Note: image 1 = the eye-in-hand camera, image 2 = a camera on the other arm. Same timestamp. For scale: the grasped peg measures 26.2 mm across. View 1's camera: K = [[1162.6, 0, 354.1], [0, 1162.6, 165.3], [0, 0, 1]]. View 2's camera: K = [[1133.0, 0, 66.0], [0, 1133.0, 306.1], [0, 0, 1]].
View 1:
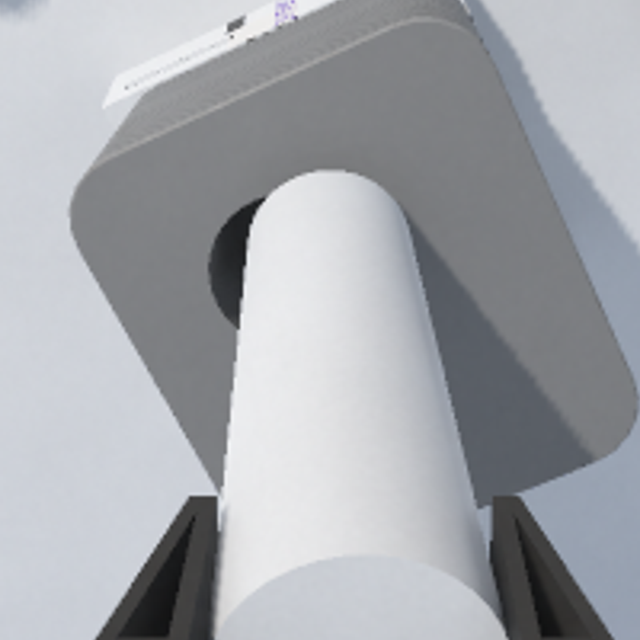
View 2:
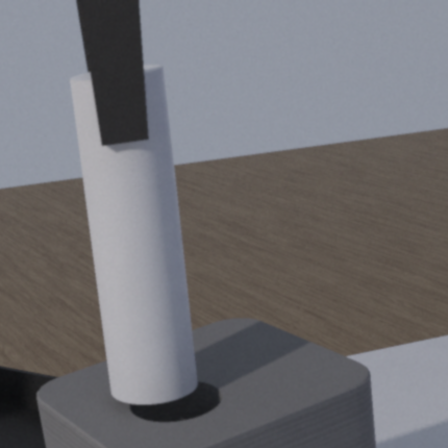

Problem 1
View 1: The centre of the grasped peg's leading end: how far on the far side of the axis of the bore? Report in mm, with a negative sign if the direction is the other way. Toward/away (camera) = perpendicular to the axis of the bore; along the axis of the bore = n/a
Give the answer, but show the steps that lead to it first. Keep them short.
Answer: View 1: tip at (329, 247), bore at (292, 272)
View 2: tip at (154, 387), bore at (175, 400)
Let g be the gap along the axis, d the offset away from view 1's camera, and s the offset to the right in view 1
s ≈ 5.5 mm
In view 1 it looks -4.7 mm out along the axis: 0.38 g + 0.92 d - 0.03 s = -4.7
In view 2 it looks 5.0 mm out along the axis: 0.9 g - 0.02 d + 0.43 s = 5.0
Solving: g = 2.8 mm, d = -6.1 mm
Answer: -6.1

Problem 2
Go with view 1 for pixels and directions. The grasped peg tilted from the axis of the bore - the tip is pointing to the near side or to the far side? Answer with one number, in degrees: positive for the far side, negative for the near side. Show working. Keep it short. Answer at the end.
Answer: If it were straight, the grasped peg would be seen about 21° from end-on
It's seen about 23° from end-on
Its tail end leans 23 - 21 = 2° to the far side, so its tip points to the near side
Answer: -2

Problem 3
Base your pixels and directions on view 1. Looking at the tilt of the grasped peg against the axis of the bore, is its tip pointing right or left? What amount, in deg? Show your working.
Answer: Tip at (329, 247)
50 mm back along its center line: (340, 408)
If it were straight, that would be at (321, 398)
The difference has a component of 20.7 px right
At about 8.31 px/mm, that's 20.7 / 8.31 = 2.5 mm
Its tail end leans asin(2.5 / 50) = 3° that way, so its tip points left
Answer: 3° left
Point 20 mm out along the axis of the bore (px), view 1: (286, 323)
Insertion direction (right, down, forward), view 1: [0.00, -0.30, 0.96]
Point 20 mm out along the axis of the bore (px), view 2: (166, 339)
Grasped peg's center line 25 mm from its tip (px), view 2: (144, 309)
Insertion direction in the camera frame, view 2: [0.16, 0.93, 0.34]
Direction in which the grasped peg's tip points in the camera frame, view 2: [0.13, 0.95, 0.29]
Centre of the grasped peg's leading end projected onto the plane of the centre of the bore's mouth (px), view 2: (155, 395)
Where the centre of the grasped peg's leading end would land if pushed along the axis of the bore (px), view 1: (329, 241)

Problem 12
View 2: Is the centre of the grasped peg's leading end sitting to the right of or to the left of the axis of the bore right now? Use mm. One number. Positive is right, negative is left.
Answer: -5.8

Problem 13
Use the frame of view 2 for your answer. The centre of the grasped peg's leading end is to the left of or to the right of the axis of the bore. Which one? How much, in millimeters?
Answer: 5.8 mm left
